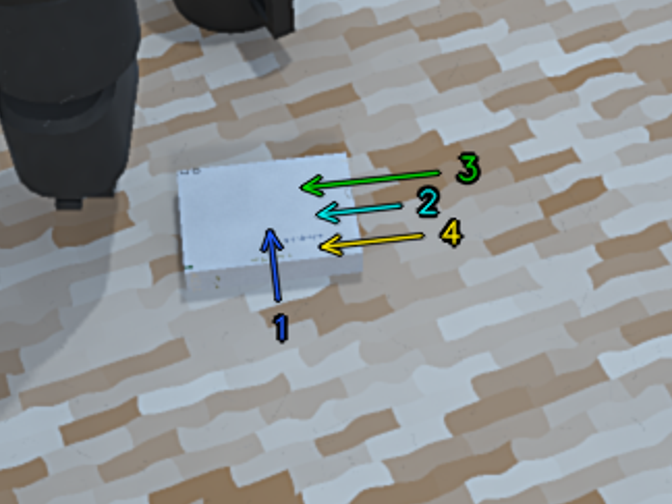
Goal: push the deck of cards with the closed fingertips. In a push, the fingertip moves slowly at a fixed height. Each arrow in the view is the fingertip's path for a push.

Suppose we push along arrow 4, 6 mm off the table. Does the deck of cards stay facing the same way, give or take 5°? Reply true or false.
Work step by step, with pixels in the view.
The push goes from (421, 235) to (322, 246).
In the view, it goes mostly left.
The center of mass is at (268, 220).
The push's line passes below the center of mass.
Pushing left, below the center of mass, turns it clockwise.
Answer: false
